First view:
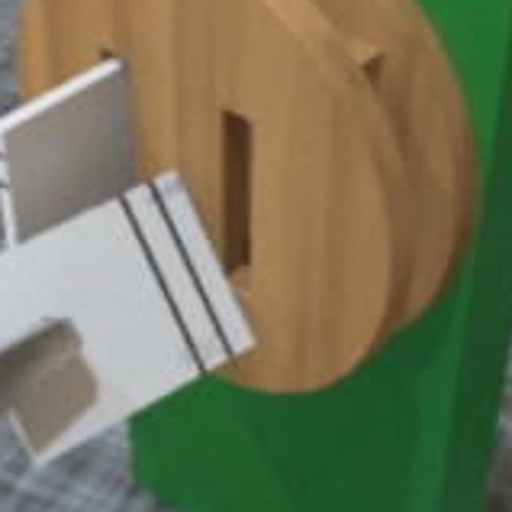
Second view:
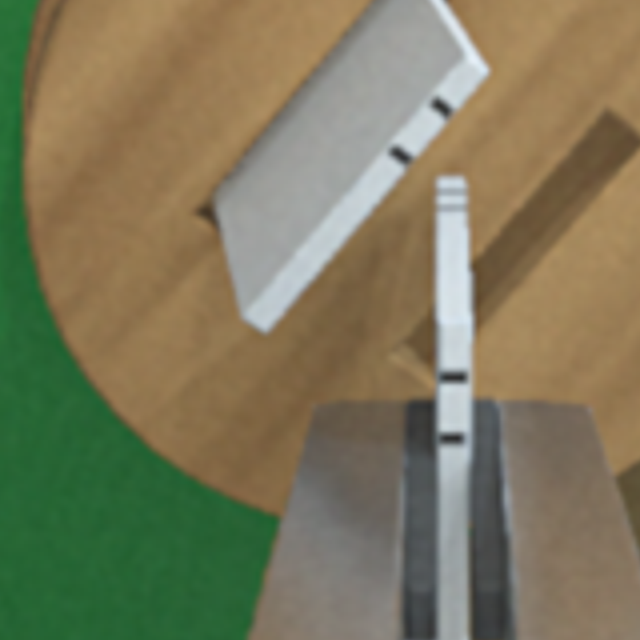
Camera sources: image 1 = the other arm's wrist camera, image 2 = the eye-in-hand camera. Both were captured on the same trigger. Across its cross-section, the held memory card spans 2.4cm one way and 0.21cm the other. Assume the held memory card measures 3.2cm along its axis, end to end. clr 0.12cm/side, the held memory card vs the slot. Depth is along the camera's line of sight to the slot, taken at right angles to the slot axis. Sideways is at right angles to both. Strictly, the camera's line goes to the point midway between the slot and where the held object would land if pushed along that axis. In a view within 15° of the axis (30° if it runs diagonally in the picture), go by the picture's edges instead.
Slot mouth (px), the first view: (235, 207)
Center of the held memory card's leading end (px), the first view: (212, 257)
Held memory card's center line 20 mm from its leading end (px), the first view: (78, 328)
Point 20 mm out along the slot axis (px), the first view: (119, 286)
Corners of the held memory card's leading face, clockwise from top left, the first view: (169, 172), (175, 169), (255, 343), (248, 343)
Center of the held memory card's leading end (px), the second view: (450, 320)
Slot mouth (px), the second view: (519, 251)
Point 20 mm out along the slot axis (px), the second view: (580, 360)
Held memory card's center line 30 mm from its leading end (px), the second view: (453, 479)
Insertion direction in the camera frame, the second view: [-0.22, -0.44, 0.87]
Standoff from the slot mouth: 2 mm
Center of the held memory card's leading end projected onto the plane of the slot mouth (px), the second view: (444, 308)
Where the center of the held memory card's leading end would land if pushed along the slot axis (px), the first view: (225, 249)
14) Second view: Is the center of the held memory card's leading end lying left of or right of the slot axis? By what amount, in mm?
Left, 8 mm
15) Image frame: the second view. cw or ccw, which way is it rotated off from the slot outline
ccw
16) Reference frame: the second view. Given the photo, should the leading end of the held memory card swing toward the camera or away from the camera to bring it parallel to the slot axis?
Toward
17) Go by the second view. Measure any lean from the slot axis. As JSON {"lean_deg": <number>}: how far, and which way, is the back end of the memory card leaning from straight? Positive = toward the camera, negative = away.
{"lean_deg": 9.1}
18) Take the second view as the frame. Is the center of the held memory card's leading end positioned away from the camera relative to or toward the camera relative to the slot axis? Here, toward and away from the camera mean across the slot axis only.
Away
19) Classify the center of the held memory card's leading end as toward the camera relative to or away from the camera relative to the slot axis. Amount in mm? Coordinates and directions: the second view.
Away, 2 mm
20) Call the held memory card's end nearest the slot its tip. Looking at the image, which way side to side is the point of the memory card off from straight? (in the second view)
Right
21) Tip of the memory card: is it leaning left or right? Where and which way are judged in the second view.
Right.
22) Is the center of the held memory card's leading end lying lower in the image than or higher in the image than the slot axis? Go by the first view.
Lower
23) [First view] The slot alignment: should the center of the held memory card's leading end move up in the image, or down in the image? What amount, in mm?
Up, 4 mm
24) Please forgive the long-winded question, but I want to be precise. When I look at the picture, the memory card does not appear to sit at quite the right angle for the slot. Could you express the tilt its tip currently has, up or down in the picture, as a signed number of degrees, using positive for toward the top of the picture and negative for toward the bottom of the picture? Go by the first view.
-6.6°
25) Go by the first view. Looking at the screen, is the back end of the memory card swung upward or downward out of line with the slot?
upward
